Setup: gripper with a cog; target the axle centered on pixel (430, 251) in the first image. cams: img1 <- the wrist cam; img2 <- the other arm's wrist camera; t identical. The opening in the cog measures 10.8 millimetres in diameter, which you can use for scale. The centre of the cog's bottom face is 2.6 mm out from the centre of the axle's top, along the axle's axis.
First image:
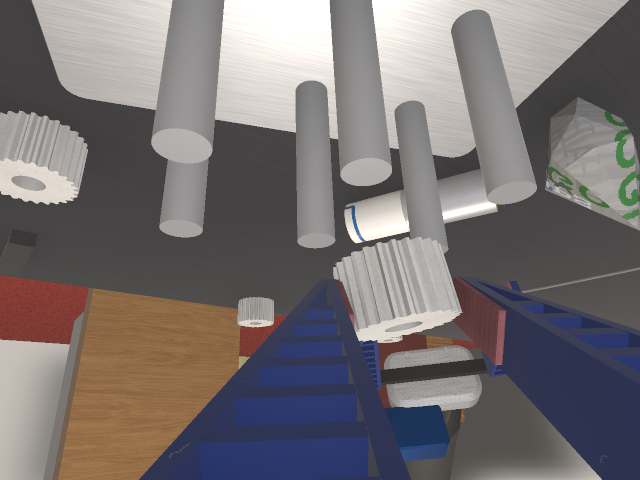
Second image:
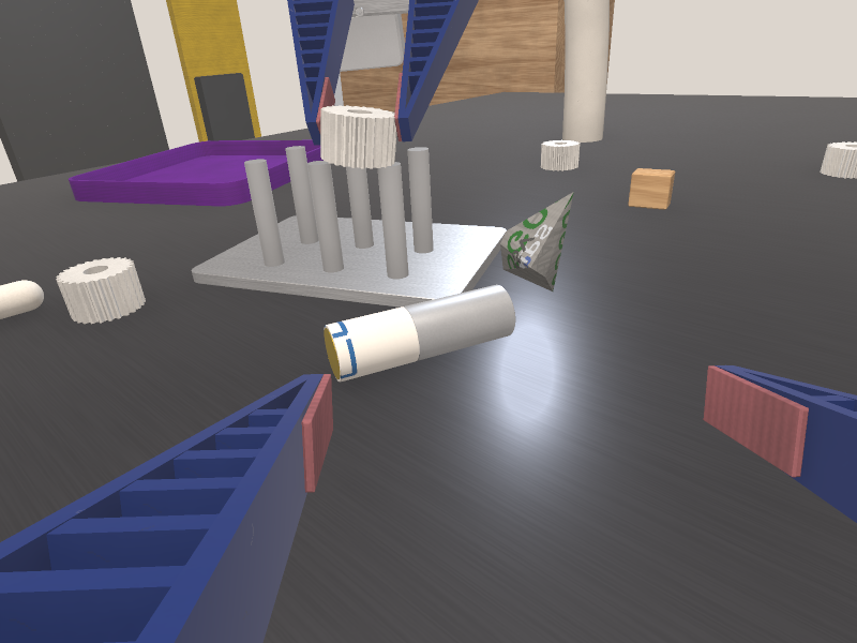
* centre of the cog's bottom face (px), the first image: (386, 260)
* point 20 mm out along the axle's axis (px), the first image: (440, 316)
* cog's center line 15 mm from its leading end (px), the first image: (398, 309)
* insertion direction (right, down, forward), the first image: [-0.03, -0.92, 0.40]
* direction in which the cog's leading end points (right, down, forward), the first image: [-0.18, -0.90, 0.39]
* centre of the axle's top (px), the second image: (388, 164)
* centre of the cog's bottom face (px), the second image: (358, 159)
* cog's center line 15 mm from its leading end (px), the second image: (359, 124)
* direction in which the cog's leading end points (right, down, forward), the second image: [-0.09, 0.88, 0.47]
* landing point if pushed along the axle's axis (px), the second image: (358, 165)
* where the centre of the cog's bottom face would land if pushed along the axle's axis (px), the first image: (385, 252)
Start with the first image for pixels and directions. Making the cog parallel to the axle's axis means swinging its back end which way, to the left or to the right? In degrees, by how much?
8.2 degrees left
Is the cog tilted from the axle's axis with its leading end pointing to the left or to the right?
left
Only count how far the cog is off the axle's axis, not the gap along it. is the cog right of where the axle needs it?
no
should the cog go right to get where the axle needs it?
yes
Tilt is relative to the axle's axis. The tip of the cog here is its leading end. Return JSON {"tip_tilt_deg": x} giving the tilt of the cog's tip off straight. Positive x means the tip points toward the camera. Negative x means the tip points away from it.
{"tip_tilt_deg": 2.3}
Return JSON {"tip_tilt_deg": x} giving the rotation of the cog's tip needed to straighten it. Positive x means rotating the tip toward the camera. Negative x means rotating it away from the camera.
{"tip_tilt_deg": -2.3}
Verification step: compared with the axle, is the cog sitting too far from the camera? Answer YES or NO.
NO
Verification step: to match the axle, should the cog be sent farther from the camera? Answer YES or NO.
YES
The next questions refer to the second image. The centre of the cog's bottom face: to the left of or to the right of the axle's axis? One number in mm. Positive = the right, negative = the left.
-13.4
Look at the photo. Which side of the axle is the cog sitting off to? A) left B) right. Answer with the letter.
A
